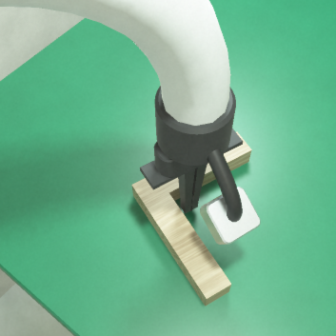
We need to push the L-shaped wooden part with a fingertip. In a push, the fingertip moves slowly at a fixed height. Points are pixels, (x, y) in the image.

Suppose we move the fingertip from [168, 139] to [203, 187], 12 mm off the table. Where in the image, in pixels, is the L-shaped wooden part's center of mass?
[189, 206]

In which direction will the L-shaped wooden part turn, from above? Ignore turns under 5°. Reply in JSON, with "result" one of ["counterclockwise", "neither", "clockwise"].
{"result": "clockwise"}
